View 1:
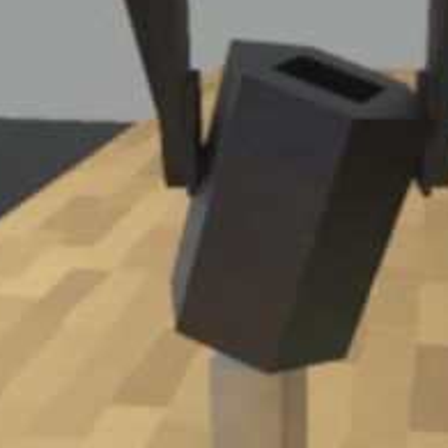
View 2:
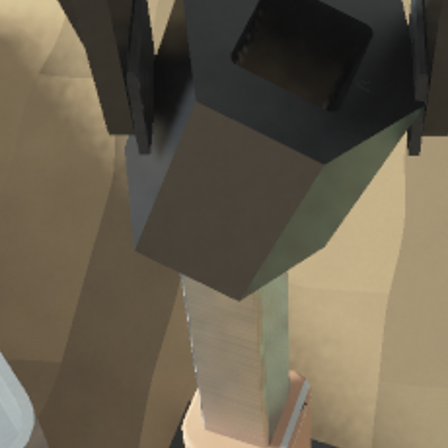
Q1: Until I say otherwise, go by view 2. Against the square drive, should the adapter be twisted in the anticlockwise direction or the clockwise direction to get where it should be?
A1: anticlockwise
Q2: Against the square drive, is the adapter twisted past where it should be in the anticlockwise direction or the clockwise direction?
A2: clockwise
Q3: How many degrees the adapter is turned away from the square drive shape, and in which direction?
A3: 2° clockwise
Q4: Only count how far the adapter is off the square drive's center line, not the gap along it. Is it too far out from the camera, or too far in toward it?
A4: Too far in toward the camera, 3.5 mm.
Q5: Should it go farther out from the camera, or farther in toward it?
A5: Farther out from the camera, 3.5 mm.
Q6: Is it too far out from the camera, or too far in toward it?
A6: Too far in toward the camera, 3.5 mm.
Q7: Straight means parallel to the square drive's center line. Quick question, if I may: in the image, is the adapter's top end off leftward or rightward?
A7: It is off 15° rightward.
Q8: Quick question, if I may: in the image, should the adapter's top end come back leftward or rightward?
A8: It should come back 15° leftward.
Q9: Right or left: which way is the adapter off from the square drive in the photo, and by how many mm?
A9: Left, 0.7 mm
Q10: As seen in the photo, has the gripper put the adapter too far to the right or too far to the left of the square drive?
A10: It has put it too far to the left.
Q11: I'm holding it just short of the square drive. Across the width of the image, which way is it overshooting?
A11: To the left.
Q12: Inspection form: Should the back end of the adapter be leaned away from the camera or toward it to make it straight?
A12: The back end should be leaned 8° away from the camera.
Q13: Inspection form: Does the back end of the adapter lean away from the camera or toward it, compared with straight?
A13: The back end leans 8° toward the camera.
